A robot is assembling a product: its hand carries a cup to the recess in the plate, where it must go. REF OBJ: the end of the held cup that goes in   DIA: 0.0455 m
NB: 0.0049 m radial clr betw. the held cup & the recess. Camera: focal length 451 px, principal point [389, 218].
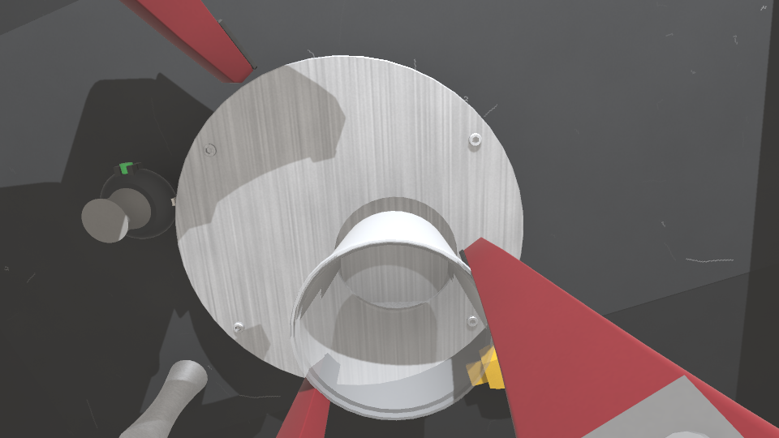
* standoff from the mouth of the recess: 19.4 mm
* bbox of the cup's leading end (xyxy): [338, 211, 449, 313]
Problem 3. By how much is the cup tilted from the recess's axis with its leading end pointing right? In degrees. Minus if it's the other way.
0
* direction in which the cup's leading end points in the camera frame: [0.02, -0.30, 0.95]
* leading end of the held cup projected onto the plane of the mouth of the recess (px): [394, 247]
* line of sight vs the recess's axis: 22°
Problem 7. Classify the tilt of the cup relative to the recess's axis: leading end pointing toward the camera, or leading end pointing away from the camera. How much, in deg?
0°
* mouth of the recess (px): [395, 256]
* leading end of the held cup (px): [394, 264]
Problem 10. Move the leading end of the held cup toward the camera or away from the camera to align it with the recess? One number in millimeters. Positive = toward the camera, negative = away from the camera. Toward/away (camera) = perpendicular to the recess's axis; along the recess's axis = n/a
-4.3
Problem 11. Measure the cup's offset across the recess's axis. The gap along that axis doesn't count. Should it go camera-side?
No.
